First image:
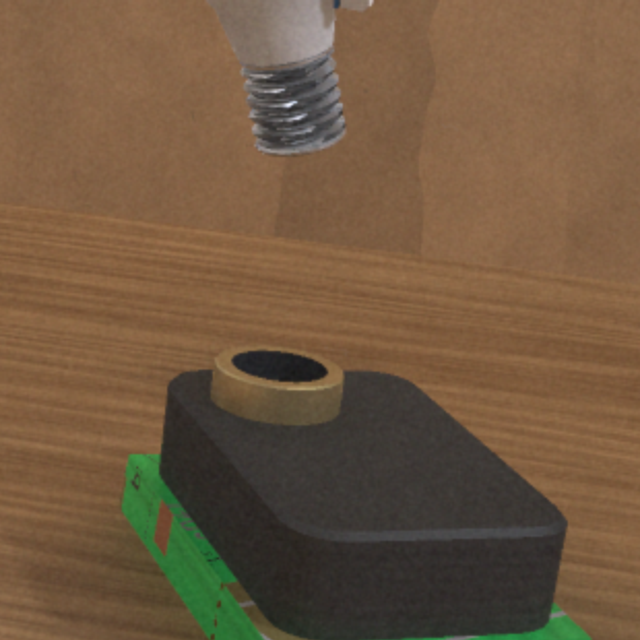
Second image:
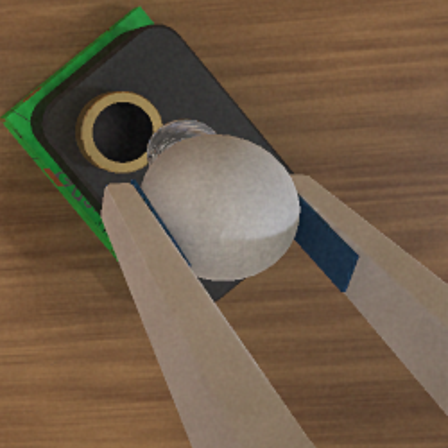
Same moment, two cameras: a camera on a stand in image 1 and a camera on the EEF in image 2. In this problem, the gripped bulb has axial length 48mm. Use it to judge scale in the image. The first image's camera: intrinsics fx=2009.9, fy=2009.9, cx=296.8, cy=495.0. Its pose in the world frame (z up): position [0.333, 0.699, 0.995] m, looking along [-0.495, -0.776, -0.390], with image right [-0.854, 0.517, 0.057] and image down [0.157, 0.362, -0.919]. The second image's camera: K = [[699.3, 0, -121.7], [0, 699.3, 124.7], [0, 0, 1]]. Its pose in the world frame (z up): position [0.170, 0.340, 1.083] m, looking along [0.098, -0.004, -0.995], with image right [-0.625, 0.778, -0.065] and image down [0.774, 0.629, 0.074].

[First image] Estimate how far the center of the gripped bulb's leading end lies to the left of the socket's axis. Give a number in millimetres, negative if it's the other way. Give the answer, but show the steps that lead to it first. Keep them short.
Leading end at [301, 140], socket at [279, 366]
Gap along the axis ≈ 43.1 mm
Pushed straight in, it lands at [272, 369]
Its miss has a component of 7.2 px to the left
Scale that way ≈ 5.37 px/mm
Offset = 7.2 / 5.37 = 1.3 mm
Final answer: 1.3
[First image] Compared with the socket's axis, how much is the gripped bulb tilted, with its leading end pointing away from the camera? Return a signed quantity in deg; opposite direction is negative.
9
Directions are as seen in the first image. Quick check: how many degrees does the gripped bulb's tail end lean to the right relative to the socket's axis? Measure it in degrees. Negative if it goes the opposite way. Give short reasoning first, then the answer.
Leading end at [301, 140]
20 mm back along its center line: [281, 31]
If it were straight, that would be at [315, 26]
The difference has a component of 32.6 px to the left
At about 5.77 px/mm, that's 32.6 / 5.77 = 5.6 mm
Its tail end leans asin(5.6 / 20) = 16° that way, so its leading end points to the right
Final answer: -16
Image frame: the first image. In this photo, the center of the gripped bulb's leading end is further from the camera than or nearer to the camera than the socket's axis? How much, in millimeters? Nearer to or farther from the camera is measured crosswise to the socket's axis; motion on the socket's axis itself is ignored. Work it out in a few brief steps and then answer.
The first image: leading end at [301, 140], socket at [279, 366]
The second image: leading end at [182, 151], socket at [122, 132]
Let g be the gap along the axis, d the offset away from the first image's camera, and s the offset to the right in the first image
s ≈ -1.3 mm
In the first image it looks 40.2 mm out along the axis: 0.95 g + 0.31 d = 40.2
In the second image it looks 3.0 mm across the axis (down is positive): -0.91 d - 0.42 s = 3.0
Solving: g = 43.2 mm, d = -2.7 mm
Final answer: Nearer, 2.7 mm
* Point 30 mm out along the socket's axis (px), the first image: [299, 209]
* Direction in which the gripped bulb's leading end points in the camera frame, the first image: [0.17, 0.85, 0.50]
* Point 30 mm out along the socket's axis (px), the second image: [162, 136]
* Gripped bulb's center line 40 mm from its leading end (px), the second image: [221, 217]
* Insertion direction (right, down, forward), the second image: [0.01, -0.03, 1.00]
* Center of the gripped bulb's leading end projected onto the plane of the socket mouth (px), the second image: [121, 142]
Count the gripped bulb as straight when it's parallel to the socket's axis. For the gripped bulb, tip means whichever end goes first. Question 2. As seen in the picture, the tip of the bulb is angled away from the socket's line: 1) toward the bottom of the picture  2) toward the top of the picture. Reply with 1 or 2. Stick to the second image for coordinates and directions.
2
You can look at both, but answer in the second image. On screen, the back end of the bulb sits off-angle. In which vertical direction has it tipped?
Down
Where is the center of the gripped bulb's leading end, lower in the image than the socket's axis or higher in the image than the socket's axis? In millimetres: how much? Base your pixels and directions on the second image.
Lower, 3.0 mm
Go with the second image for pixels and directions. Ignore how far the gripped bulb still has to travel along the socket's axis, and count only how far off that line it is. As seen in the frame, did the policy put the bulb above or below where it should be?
Below
